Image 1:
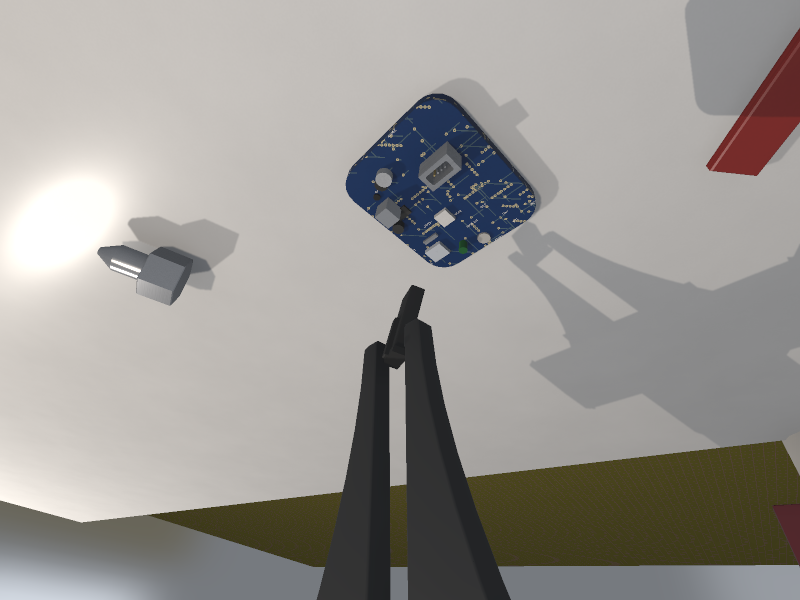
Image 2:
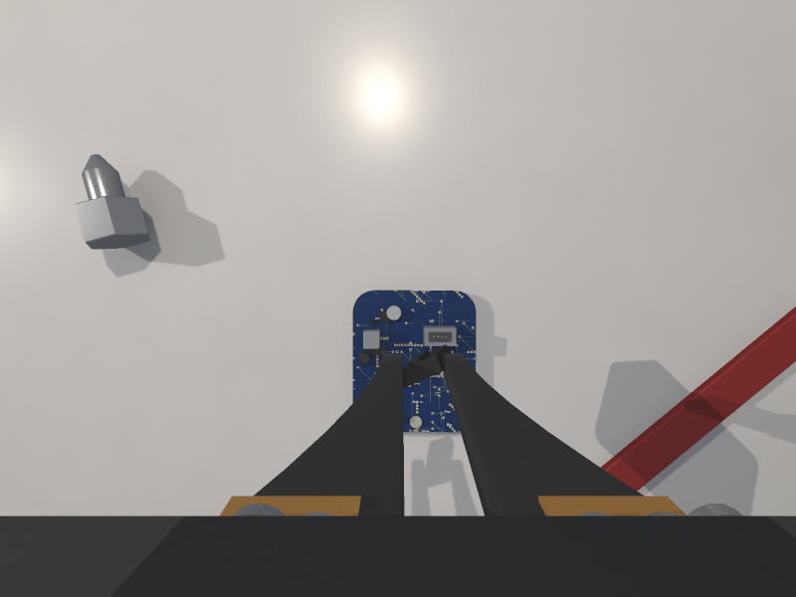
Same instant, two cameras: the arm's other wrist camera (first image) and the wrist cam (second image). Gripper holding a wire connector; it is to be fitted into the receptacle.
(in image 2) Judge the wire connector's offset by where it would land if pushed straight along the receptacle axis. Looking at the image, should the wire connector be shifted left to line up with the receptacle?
No
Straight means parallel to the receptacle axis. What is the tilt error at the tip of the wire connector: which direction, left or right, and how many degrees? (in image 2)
Right, 14°
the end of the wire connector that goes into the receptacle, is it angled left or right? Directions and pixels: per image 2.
right
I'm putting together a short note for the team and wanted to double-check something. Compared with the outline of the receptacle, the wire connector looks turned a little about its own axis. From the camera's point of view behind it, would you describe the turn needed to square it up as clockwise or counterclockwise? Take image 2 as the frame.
Clockwise
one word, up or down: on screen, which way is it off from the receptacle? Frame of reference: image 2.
up
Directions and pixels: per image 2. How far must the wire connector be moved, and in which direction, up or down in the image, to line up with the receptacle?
0.9 mm down
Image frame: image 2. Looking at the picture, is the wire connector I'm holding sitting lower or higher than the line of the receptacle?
higher
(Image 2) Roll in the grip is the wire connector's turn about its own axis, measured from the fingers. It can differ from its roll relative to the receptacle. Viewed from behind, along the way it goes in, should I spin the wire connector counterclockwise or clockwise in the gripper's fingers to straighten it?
clockwise
